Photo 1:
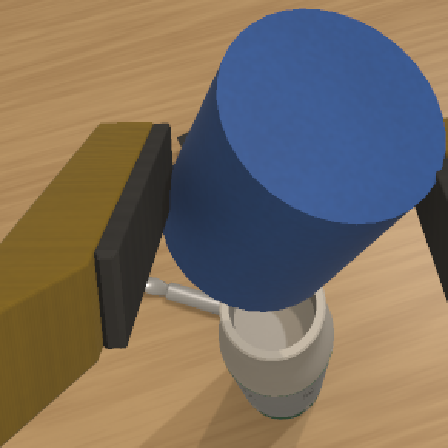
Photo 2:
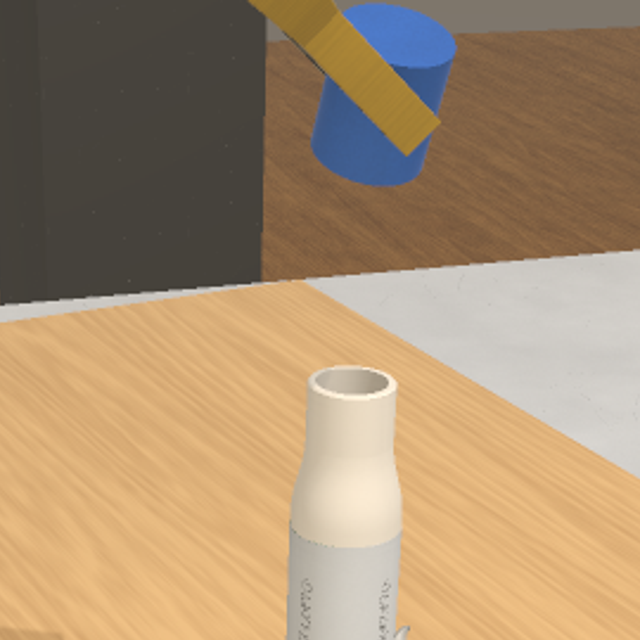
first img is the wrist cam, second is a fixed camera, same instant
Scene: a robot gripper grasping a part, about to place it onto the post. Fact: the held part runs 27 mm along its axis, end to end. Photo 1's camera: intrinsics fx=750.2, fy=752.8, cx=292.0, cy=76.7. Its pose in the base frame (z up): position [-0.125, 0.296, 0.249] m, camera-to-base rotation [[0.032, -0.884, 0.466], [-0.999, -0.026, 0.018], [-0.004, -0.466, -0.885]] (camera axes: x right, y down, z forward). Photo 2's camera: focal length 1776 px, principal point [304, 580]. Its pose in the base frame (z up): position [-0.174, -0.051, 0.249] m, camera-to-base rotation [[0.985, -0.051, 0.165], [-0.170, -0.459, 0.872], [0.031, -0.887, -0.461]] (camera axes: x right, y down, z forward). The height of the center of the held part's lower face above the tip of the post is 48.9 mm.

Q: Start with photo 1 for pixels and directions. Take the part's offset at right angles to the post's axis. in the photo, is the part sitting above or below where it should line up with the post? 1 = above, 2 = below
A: 1
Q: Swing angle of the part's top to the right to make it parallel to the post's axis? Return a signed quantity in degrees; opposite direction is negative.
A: -19
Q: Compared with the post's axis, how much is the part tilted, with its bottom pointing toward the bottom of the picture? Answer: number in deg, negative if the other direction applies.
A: 6
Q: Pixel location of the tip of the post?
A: [272, 304]
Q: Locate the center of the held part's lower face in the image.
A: [254, 216]
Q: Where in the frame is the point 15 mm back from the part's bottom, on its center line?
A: [294, 162]
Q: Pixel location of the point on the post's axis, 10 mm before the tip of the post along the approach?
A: [270, 292]
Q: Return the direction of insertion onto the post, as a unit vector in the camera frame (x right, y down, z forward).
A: [0.00, 0.47, 0.88]
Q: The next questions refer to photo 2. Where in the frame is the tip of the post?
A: [352, 381]
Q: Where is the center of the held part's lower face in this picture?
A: [366, 153]
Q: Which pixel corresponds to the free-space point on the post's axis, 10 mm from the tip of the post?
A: [354, 337]
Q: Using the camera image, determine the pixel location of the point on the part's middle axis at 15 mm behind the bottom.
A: [383, 89]
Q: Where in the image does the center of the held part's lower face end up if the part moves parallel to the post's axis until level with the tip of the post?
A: [355, 379]
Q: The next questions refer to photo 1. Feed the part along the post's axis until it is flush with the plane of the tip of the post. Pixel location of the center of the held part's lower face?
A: [267, 298]
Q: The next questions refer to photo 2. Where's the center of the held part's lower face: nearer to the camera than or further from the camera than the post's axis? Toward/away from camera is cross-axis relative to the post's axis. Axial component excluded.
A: further
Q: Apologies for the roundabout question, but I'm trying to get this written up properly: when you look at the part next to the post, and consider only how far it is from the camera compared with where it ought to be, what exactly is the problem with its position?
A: It's too far from the camera
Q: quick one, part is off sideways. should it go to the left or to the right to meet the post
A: to the left
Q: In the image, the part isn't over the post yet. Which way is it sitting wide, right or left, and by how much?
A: Right, 0.7 mm
